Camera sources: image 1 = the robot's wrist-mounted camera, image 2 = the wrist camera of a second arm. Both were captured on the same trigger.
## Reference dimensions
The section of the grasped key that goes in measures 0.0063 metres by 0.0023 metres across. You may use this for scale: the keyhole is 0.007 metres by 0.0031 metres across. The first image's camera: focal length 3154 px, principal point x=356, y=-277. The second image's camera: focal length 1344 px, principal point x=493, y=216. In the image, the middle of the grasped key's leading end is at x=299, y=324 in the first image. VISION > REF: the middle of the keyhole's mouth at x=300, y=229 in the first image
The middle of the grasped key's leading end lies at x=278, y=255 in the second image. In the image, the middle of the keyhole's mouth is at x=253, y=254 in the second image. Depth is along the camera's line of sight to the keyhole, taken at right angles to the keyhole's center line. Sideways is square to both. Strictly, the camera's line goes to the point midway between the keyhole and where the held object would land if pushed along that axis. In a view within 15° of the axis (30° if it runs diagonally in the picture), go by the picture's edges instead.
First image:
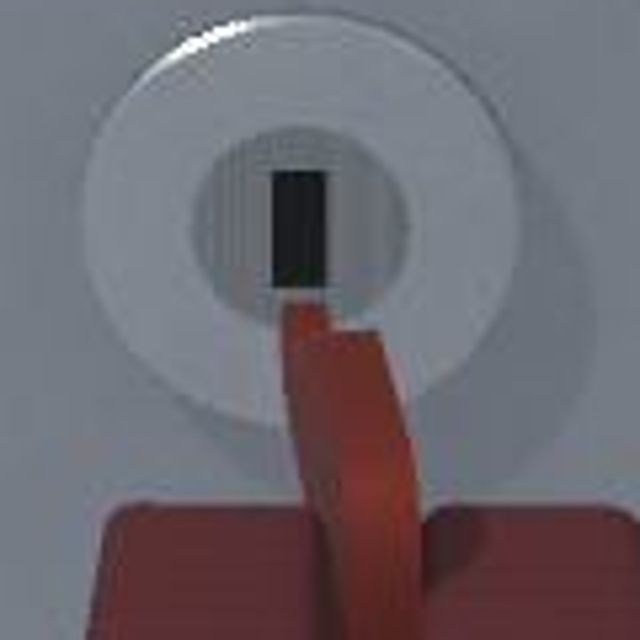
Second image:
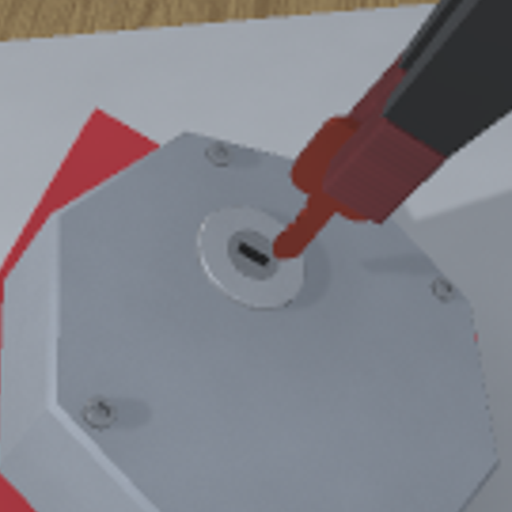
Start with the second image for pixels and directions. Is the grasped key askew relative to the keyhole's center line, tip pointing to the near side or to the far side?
near side

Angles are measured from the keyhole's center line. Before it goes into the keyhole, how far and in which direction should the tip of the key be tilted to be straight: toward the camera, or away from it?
6.5° away from the camera
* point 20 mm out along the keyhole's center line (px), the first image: x=290, y=386
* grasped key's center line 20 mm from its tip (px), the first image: x=338, y=494
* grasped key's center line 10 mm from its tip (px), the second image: x=302, y=226
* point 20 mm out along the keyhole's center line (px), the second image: x=299, y=204
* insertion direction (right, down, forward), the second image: [-0.57, 0.52, 0.63]
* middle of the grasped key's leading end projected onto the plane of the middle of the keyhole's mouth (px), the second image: x=270, y=264
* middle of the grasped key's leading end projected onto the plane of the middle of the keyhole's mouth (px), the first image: x=301, y=296
